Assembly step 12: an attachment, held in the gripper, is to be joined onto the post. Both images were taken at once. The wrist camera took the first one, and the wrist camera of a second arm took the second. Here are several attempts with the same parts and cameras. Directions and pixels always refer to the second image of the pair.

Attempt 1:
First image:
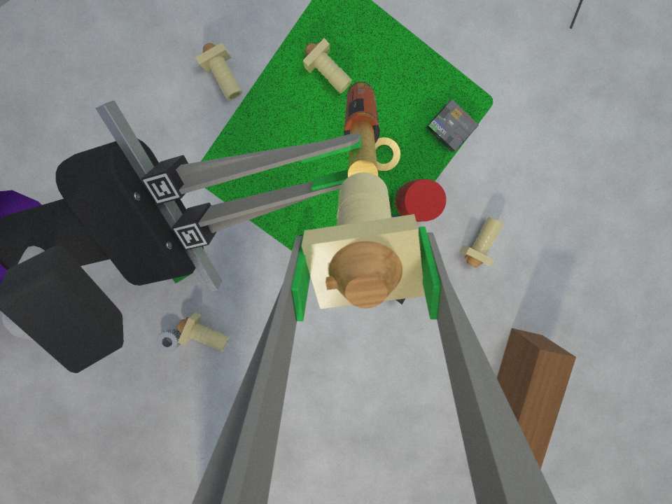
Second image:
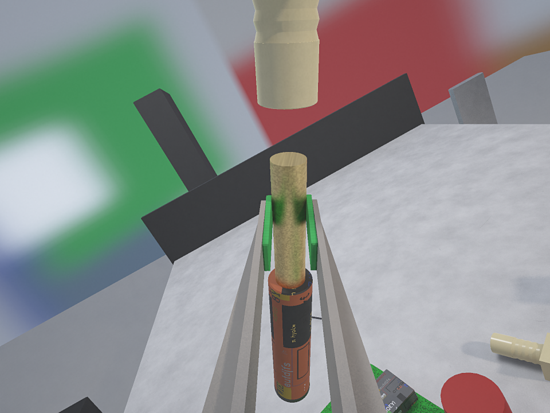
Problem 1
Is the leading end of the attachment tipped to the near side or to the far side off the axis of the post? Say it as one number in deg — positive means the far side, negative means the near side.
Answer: 0
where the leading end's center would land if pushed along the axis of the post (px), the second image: (288, 158)

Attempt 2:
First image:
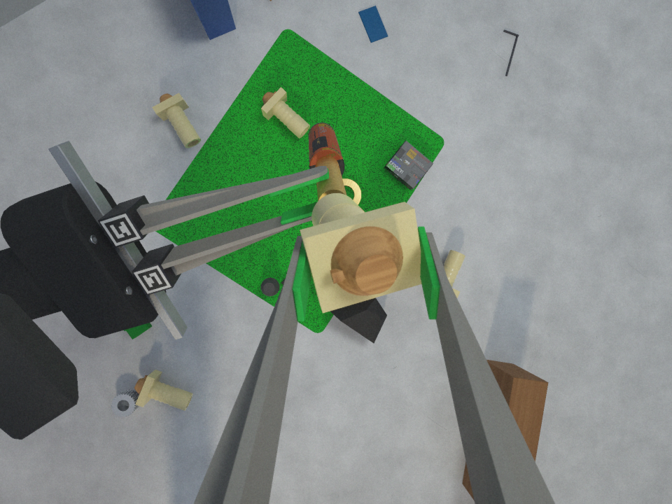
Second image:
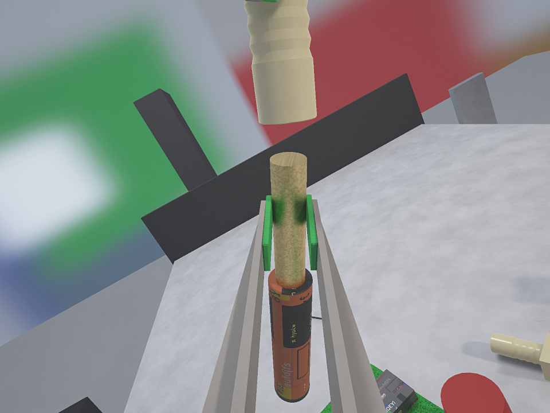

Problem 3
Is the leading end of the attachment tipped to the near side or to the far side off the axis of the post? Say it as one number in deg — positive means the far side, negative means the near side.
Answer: -9
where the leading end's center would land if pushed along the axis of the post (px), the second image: (288, 158)

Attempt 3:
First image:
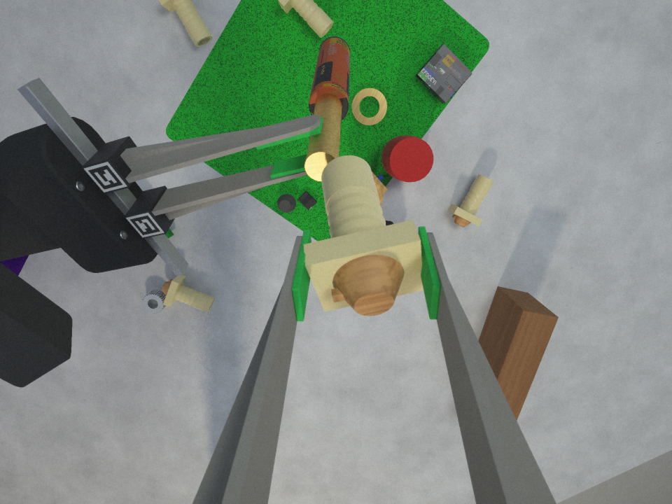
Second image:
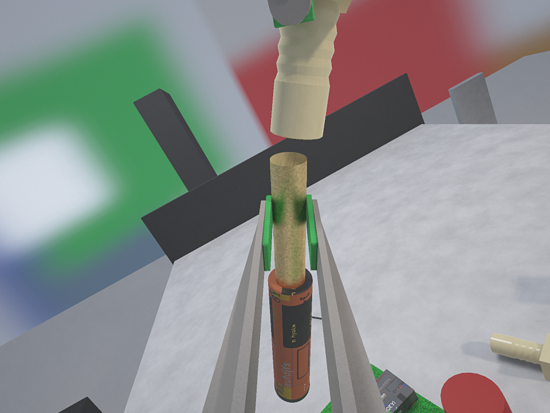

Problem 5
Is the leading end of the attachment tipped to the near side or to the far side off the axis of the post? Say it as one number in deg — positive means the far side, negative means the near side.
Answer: -7
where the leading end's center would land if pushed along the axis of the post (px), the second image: (296, 149)

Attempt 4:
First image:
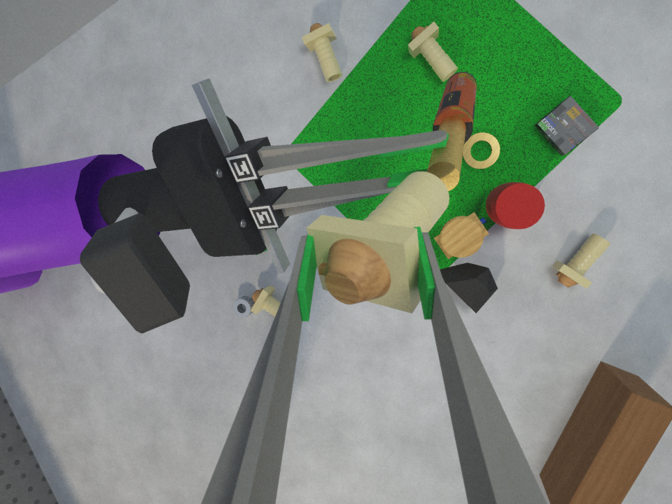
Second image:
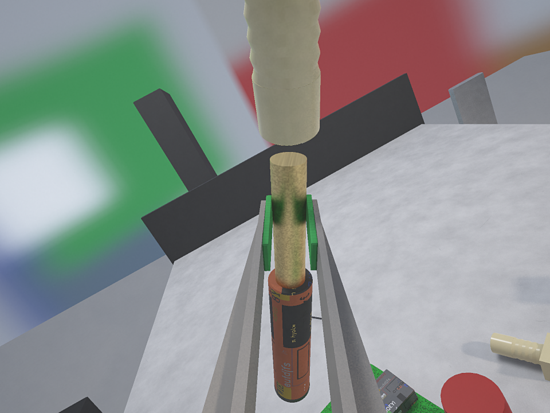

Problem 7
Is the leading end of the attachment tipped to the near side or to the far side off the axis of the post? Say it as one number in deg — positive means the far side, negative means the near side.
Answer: 16
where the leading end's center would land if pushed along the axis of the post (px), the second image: (289, 165)

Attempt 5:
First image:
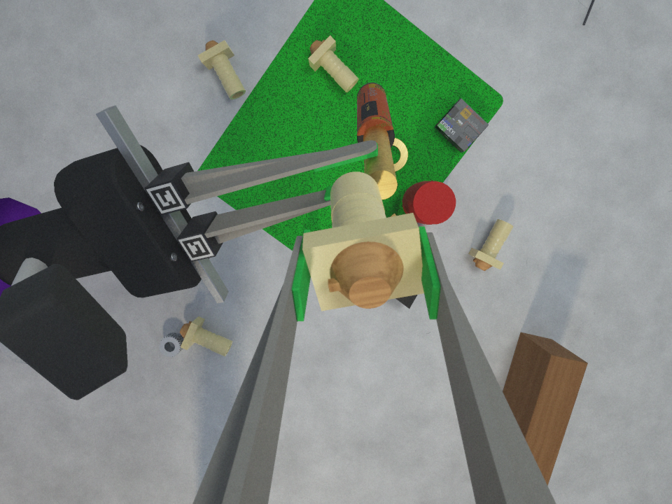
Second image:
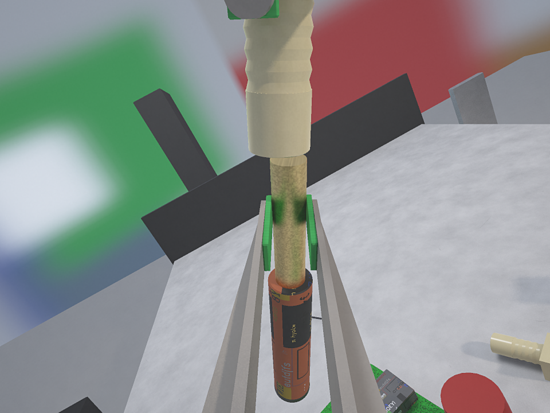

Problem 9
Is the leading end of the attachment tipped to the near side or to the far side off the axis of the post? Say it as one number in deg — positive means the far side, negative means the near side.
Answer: -4
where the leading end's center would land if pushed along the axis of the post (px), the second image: (279, 171)
